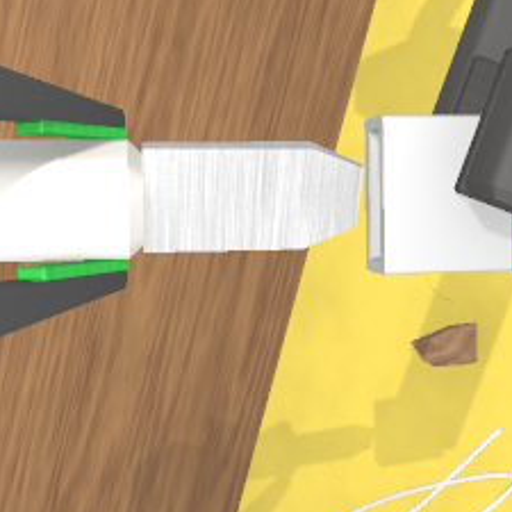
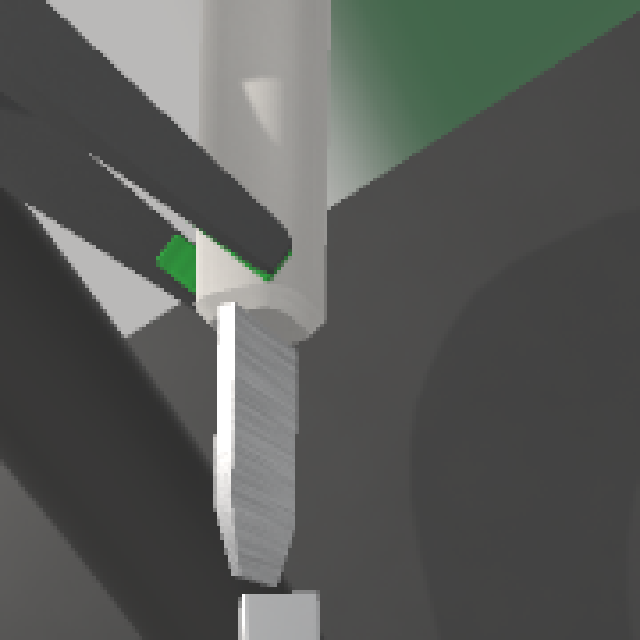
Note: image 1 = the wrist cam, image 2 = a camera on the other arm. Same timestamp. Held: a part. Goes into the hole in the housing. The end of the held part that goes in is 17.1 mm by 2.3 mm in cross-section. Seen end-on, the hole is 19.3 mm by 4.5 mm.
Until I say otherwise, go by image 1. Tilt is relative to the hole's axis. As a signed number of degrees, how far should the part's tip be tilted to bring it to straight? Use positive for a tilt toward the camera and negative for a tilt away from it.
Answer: -2°
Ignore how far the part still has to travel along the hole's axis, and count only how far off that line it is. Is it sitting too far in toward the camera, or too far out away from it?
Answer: Too far in toward the camera
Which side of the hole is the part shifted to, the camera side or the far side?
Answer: The camera side, 2.4 mm.
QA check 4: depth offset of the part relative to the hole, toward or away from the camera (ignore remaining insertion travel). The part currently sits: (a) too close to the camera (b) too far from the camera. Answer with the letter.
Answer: a
